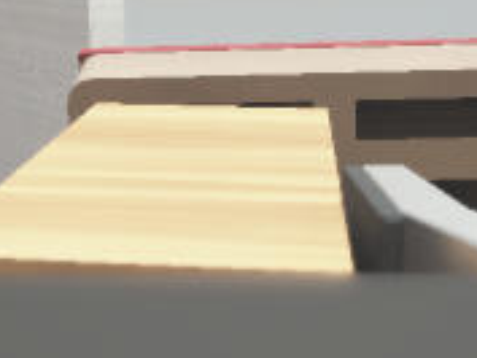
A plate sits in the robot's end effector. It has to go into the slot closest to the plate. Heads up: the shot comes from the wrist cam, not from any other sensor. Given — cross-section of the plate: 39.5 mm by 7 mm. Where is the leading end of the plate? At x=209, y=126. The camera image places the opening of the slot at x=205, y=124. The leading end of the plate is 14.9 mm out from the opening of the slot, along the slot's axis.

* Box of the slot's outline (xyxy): [96, 101, 313, 146]
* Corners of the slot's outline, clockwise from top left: x=96, y=106, x=313, y=101, x=312, y=141, x=98, y=146
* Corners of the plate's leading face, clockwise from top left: x=96, y=103, x=327, y=108, x=325, y=149, x=96, y=143
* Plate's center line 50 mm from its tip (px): x=177, y=197
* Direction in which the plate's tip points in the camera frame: [0.14, -0.28, 0.95]
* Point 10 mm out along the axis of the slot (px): x=208, y=134
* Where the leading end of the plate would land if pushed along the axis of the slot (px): x=205, y=111
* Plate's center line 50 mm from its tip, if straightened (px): x=231, y=202
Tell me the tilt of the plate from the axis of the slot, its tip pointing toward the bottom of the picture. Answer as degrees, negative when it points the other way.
1
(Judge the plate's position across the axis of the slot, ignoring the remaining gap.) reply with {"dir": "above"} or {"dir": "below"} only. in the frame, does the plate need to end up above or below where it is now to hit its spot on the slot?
{"dir": "below"}
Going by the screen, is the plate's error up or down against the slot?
The error is up on the screen.
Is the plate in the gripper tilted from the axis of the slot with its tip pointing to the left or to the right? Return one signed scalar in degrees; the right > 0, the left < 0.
8
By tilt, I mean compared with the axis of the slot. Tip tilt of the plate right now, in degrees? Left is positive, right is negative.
-8°
